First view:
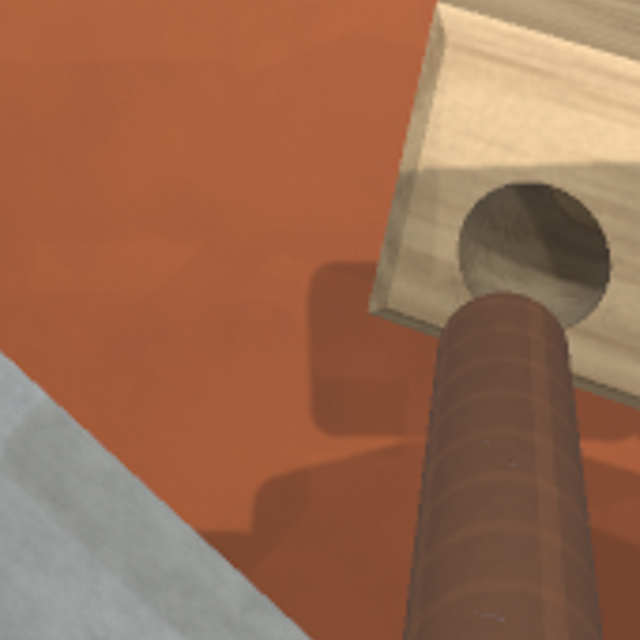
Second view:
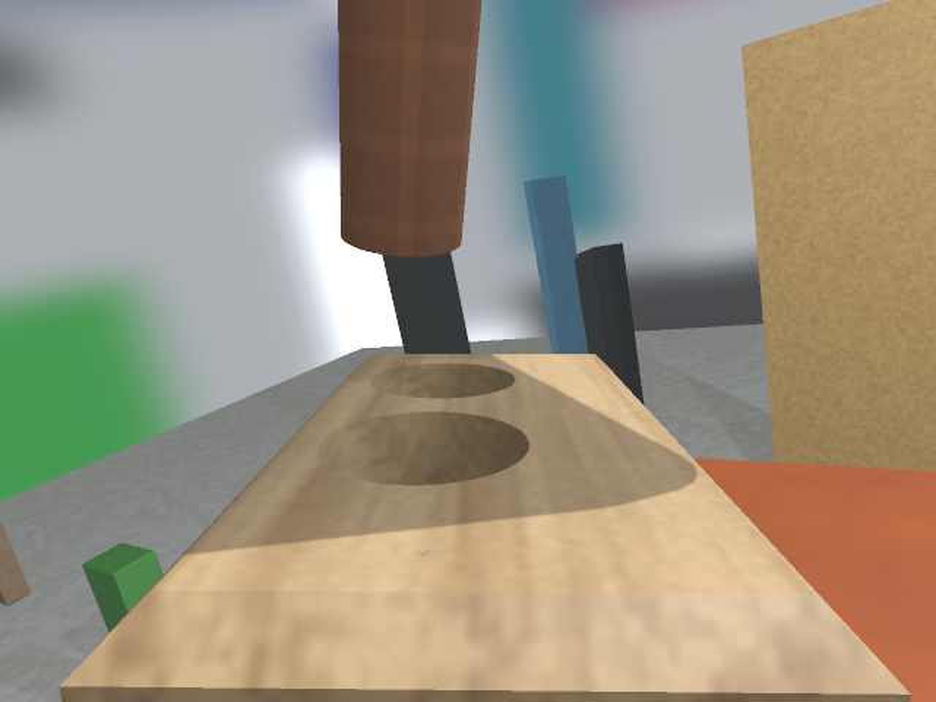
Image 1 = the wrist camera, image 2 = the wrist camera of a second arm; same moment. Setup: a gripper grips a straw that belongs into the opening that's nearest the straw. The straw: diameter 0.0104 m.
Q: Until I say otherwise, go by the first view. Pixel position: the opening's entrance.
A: (533,258)

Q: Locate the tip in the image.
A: (503,355)

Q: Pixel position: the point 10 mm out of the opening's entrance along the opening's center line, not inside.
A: (499,297)

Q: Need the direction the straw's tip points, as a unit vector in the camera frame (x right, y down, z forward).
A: [0.02, -0.20, 0.98]

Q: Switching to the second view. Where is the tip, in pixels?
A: (401,237)

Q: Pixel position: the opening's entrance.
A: (442,378)

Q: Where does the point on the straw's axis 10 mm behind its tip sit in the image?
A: (406,113)

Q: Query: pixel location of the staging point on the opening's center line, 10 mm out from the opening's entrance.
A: (440,272)

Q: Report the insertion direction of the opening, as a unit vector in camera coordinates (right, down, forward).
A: [0.00, 0.98, 0.21]

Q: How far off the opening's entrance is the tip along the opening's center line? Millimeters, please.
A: 13.1 mm

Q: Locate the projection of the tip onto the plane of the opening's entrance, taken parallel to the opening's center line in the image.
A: (406,384)

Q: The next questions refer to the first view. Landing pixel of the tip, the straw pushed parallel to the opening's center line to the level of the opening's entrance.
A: (546,299)

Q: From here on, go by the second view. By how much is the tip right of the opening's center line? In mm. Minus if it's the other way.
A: -3.4

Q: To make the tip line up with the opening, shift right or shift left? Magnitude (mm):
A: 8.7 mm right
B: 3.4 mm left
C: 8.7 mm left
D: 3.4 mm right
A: D

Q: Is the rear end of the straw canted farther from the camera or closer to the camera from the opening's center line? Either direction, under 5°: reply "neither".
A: Closer

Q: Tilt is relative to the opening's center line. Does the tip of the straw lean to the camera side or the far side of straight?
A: It leans to the far side, by 16.2°.

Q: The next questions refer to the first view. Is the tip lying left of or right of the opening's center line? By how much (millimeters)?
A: 1.2 mm right

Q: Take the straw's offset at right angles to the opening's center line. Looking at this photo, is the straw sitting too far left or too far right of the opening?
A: It's sitting too far right.
